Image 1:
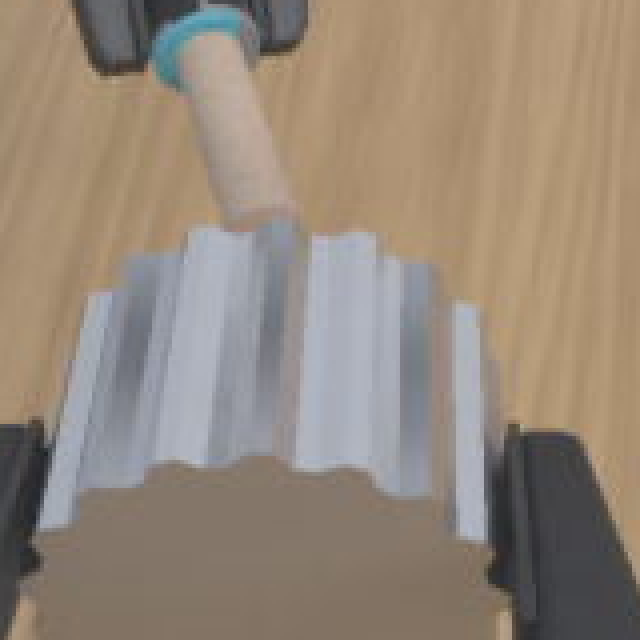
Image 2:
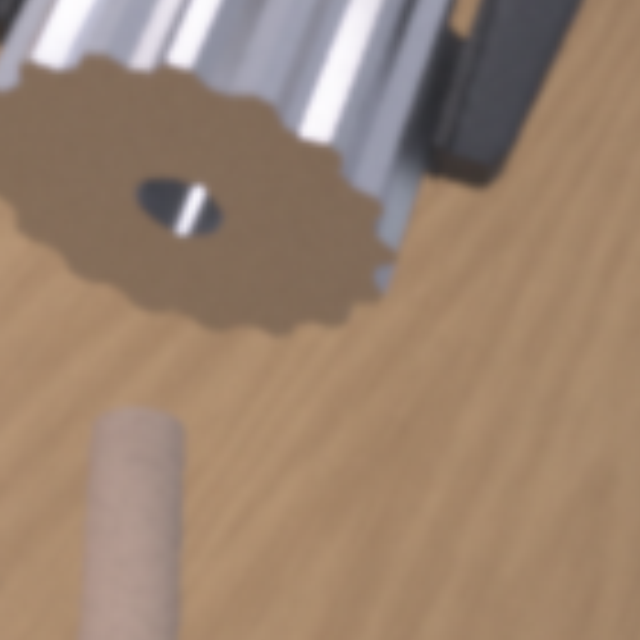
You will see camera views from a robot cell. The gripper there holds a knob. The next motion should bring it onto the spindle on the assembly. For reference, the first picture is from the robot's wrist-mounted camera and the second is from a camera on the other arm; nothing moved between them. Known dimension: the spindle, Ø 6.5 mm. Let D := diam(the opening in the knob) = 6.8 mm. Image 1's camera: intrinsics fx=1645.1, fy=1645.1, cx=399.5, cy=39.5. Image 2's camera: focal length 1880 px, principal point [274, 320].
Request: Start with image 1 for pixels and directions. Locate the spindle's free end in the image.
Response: [264, 232]

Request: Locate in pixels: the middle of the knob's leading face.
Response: [284, 372]

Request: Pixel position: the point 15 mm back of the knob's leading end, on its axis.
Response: [270, 540]

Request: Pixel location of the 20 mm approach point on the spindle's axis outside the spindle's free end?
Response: [323, 417]

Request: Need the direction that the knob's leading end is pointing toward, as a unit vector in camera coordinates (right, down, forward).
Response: [0.01, -0.62, 0.79]

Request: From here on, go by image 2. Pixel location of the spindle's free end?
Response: [138, 430]

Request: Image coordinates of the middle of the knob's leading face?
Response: [179, 206]

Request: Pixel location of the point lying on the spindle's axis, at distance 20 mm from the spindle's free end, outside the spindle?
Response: [148, 196]

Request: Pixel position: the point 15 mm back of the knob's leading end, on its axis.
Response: [242, 53]

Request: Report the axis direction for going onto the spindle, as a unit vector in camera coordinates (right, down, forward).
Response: [0.00, 0.84, -0.54]

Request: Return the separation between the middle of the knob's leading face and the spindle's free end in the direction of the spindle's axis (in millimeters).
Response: 17.1

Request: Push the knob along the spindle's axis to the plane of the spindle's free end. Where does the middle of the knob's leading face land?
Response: [172, 411]

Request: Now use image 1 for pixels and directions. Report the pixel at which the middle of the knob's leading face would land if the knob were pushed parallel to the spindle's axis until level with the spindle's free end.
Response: [236, 215]

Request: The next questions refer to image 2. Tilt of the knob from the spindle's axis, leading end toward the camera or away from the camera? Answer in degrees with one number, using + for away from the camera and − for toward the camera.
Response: 2

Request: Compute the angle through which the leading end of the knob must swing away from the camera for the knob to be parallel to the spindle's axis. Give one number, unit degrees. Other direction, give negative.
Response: -2

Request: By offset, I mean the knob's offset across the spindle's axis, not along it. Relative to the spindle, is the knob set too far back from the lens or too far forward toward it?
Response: Too far forward toward the lens, 2.8 mm.

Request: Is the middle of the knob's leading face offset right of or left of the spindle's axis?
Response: Right

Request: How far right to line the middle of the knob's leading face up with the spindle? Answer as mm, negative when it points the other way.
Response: -2.3

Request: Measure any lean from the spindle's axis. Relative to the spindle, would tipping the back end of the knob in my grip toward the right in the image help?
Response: No

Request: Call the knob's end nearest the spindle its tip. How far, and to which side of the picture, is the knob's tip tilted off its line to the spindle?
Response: 17° to the left

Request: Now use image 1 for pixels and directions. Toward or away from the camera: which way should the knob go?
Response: Away from the camera
